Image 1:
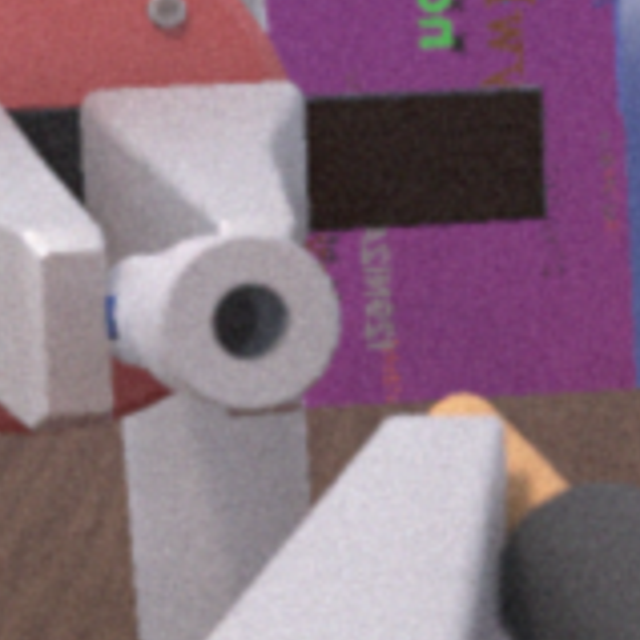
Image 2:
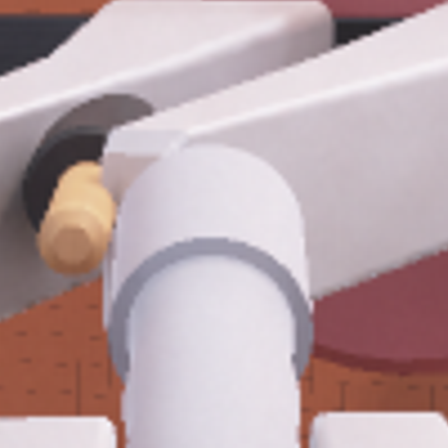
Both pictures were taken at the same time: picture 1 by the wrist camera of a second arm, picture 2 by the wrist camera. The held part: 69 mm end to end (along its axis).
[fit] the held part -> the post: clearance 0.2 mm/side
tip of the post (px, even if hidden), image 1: (457, 429)
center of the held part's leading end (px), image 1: (251, 322)
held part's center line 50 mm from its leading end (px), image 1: (163, 312)
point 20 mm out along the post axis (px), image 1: (392, 356)
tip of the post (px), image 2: (72, 244)
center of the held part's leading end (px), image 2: (208, 232)
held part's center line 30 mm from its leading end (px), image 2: (211, 410)
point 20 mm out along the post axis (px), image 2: (59, 286)
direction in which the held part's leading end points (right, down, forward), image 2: [-0.02, -0.31, 0.95]
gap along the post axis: 19.3 mm
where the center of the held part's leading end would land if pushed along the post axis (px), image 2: (208, 196)
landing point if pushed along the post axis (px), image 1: (300, 390)
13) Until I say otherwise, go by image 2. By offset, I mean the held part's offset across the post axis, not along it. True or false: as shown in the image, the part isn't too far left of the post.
True
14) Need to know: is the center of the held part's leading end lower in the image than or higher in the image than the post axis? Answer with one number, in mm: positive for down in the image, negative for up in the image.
-3.4
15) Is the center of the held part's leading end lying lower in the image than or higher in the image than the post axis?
higher
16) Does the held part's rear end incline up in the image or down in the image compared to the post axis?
down
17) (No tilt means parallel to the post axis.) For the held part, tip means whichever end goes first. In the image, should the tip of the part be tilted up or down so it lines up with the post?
down
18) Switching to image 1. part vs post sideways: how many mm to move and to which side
9.9 mm, right
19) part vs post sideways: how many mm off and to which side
9.9 mm, left
